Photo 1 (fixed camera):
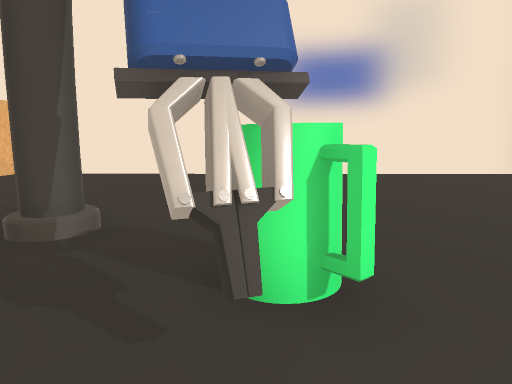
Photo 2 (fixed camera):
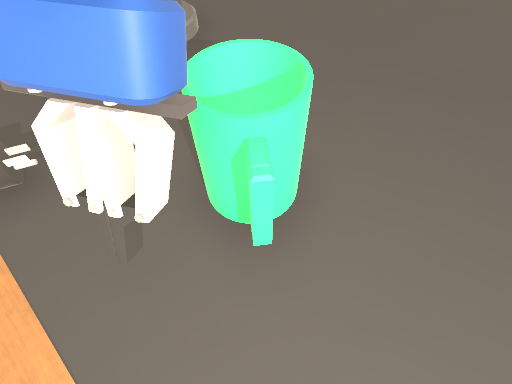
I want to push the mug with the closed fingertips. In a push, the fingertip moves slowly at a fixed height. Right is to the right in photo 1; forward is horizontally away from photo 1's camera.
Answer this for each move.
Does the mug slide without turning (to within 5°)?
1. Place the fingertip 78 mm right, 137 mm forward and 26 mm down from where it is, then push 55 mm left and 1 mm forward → No.
